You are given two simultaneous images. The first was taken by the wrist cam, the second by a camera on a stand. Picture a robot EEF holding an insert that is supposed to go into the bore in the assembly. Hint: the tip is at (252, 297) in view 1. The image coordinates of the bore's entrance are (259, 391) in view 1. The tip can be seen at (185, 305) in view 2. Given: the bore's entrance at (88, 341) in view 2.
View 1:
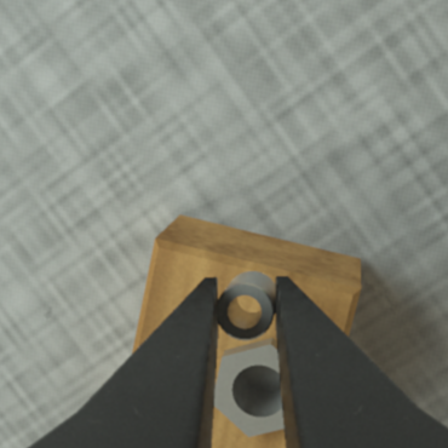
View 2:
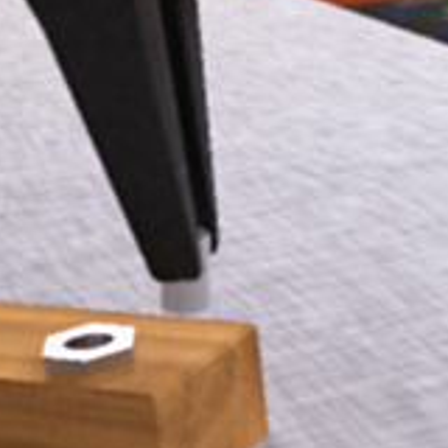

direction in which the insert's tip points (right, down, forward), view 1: [0.10, -0.09, 0.99]
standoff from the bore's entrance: 8.2 mm
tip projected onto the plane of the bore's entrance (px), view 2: (189, 340)
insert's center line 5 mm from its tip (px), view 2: (185, 283)

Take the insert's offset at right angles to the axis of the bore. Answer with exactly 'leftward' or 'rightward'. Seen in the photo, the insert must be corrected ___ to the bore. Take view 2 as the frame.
leftward
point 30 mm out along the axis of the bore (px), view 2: (70, 211)
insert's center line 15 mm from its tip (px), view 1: (245, 310)

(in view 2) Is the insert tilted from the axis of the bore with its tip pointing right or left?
left

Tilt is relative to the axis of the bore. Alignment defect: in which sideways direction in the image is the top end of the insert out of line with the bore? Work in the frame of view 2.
Right
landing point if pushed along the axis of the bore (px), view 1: (257, 286)

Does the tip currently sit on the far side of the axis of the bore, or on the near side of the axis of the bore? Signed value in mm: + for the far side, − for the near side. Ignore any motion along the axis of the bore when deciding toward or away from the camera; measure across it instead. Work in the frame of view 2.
-8.1

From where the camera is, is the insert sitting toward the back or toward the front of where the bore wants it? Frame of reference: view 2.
front

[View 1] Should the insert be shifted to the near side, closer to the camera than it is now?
No

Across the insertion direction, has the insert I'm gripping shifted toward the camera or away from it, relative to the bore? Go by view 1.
It has shifted toward the camera.

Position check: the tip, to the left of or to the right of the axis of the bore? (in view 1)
left

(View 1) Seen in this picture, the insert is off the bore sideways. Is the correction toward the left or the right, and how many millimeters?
Toward the right, 7.6 mm
